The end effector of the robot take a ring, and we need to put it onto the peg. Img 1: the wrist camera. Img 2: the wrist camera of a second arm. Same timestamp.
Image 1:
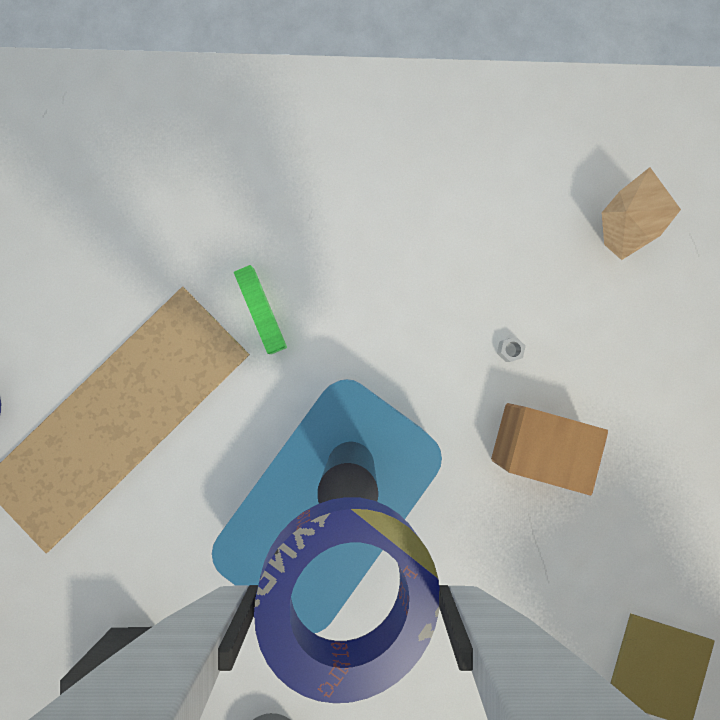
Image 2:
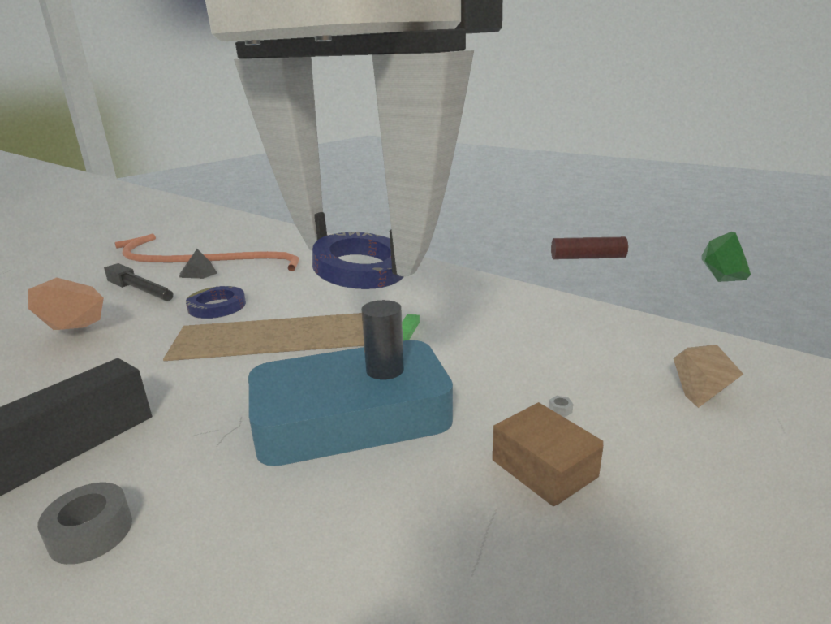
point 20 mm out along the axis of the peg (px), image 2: (378, 265)
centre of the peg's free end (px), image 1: (347, 493)

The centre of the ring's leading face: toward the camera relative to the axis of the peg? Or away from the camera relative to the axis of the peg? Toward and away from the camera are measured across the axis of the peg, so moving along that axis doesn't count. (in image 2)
toward

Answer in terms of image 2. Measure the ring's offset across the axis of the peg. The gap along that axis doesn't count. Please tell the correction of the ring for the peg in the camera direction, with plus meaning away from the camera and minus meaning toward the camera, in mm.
+9.1 mm

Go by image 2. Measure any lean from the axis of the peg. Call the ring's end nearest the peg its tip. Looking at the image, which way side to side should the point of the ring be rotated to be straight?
Right

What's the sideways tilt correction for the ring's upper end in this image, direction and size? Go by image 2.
Left, 7°
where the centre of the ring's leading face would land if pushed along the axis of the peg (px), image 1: (349, 536)
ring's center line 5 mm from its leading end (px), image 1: (349, 596)
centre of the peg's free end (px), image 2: (381, 308)
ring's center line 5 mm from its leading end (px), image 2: (360, 256)
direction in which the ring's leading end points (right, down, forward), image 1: [-0.16, 0.05, 0.99]
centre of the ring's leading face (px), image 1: (346, 583)
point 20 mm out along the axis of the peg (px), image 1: (344, 522)

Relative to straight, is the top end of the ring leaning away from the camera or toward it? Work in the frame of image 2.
It leans 6 degrees toward the camera.
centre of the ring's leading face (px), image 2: (359, 267)
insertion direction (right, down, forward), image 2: [0.03, 0.91, 0.42]

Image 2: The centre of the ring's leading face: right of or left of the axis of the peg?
left

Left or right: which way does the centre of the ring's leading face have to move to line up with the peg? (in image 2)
right
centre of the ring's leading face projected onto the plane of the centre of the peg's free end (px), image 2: (363, 318)
